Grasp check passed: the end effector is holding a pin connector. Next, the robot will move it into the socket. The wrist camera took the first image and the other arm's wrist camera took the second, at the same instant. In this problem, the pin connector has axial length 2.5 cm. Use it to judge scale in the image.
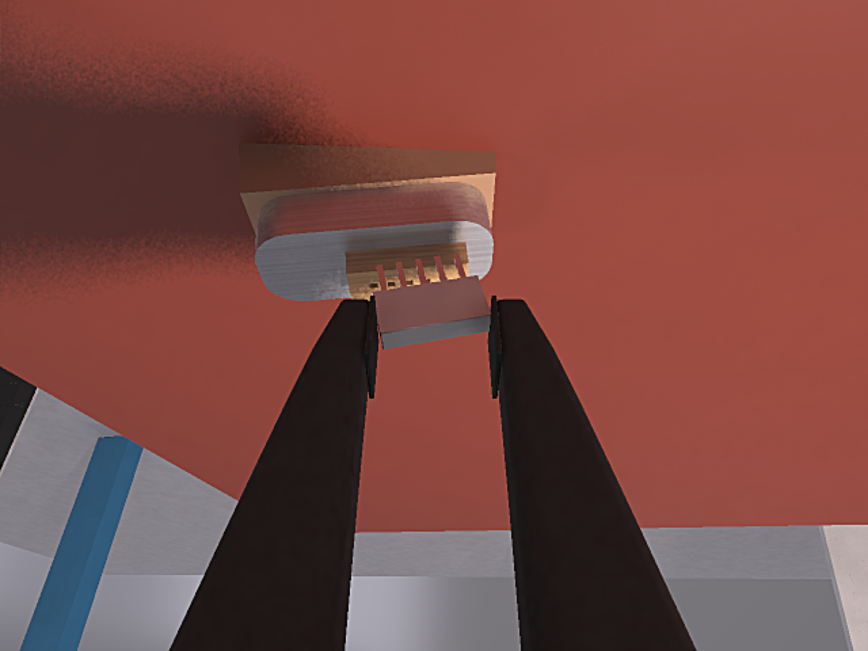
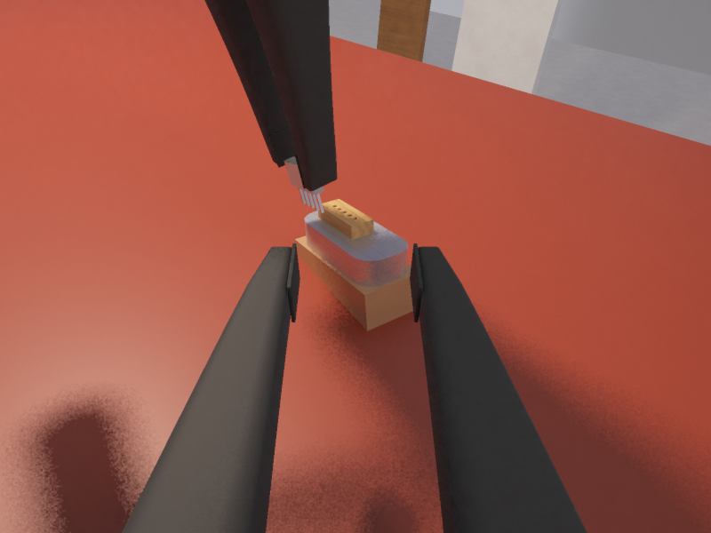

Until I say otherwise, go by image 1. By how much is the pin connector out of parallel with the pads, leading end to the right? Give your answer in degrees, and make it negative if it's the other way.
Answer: -11
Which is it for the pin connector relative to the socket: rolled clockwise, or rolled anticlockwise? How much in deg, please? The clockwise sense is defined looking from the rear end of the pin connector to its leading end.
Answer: 1 degree clockwise
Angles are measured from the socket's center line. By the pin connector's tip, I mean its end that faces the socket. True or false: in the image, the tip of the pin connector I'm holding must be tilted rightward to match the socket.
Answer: True
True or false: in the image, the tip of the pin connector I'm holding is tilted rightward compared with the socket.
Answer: False
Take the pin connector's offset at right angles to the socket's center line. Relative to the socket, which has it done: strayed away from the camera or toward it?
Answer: toward
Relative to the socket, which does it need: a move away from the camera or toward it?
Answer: away
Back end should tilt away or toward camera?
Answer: away
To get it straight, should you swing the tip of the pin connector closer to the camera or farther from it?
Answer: closer
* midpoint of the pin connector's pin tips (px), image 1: (417, 261)
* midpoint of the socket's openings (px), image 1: (408, 283)
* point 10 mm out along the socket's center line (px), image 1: (411, 312)
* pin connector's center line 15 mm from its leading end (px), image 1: (428, 301)
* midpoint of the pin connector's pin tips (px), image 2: (313, 207)
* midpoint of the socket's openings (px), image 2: (344, 211)
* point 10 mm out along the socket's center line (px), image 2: (344, 194)
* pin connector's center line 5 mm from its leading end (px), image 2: (310, 199)
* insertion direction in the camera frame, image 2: [0.02, 0.86, 0.51]
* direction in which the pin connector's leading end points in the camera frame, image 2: [0.21, 0.84, 0.50]
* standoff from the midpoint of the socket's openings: 6.1 mm
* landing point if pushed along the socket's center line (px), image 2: (313, 218)
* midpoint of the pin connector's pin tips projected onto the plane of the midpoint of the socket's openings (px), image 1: (416, 243)
